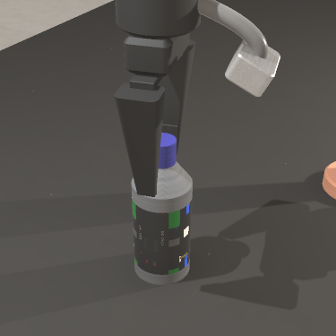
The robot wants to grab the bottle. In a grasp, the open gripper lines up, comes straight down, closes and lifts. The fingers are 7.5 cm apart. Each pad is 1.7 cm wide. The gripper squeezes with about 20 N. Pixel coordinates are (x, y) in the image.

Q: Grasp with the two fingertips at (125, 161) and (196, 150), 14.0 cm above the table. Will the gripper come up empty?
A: No
